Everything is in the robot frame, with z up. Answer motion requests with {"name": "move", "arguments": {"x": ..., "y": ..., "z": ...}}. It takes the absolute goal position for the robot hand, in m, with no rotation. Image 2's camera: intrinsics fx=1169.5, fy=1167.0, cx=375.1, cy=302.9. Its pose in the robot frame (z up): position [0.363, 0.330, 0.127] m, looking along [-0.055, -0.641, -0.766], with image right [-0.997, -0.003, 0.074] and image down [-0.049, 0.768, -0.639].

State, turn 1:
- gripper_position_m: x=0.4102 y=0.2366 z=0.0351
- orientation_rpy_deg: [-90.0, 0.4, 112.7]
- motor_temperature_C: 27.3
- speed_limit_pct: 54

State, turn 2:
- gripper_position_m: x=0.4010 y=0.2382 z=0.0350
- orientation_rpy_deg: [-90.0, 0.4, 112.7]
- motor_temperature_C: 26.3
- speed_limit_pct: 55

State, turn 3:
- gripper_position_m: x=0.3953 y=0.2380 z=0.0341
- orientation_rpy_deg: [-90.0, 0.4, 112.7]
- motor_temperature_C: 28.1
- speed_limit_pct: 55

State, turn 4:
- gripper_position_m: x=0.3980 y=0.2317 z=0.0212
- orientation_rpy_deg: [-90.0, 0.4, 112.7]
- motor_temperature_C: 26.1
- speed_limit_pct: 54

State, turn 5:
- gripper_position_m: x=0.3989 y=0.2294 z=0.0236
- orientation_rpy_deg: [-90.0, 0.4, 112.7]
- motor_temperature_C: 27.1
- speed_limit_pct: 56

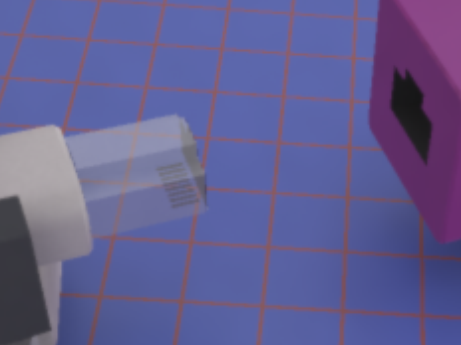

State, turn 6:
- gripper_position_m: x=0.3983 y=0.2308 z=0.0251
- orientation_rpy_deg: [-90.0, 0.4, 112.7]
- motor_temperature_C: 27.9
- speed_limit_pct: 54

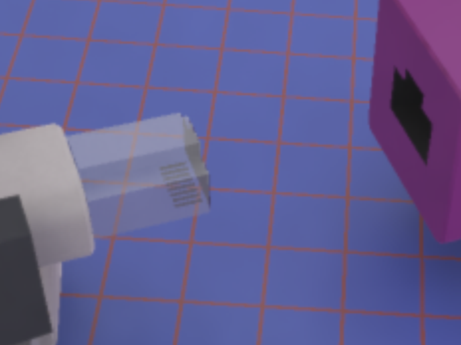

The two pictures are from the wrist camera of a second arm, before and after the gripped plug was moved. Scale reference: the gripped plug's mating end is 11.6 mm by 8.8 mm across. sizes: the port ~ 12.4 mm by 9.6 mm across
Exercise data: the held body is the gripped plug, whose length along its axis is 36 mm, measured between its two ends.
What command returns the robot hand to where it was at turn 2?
{"name": "move", "arguments": {"x": 0.4010, "y": 0.2382, "z": 0.0350}}
